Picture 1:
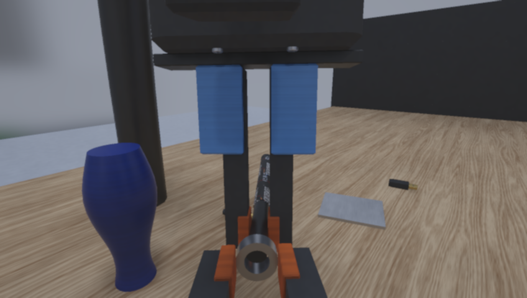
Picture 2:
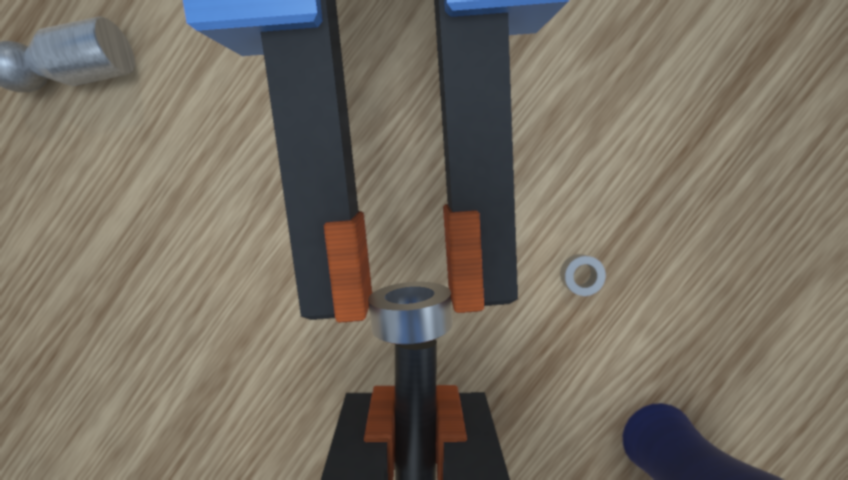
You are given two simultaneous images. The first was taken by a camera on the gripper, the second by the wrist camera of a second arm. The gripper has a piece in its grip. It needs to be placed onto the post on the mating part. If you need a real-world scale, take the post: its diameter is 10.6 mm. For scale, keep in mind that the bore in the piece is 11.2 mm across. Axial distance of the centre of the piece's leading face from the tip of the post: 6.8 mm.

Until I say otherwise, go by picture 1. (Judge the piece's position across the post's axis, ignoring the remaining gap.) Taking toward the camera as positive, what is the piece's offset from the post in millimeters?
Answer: 9 mm

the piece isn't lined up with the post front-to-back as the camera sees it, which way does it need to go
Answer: back, away from the camera

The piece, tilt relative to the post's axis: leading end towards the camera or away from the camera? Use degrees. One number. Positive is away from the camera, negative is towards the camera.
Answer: +6

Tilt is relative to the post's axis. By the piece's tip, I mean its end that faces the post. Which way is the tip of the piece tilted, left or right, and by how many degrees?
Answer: Left, 4 degrees

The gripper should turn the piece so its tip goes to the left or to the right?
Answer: So the tip goes to the right.

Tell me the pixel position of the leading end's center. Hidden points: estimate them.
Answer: [256, 252]

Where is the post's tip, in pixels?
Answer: [256, 257]

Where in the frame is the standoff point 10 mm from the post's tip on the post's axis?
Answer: [255, 272]

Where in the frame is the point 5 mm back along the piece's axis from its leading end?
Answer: [256, 258]

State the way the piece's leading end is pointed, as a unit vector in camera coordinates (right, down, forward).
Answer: [-0.03, -0.17, 0.98]

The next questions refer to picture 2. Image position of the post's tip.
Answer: [415, 341]

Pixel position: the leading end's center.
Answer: [412, 326]

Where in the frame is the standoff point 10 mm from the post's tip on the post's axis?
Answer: [415, 302]

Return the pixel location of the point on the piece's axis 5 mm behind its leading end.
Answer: [410, 305]

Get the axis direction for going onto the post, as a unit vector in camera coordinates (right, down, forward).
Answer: [0.00, 1.00, 0.09]

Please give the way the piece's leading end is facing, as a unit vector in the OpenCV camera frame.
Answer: [0.08, 0.98, 0.19]

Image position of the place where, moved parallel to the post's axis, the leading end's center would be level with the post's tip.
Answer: [412, 355]

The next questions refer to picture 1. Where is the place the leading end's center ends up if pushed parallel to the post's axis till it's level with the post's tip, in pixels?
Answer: [257, 242]
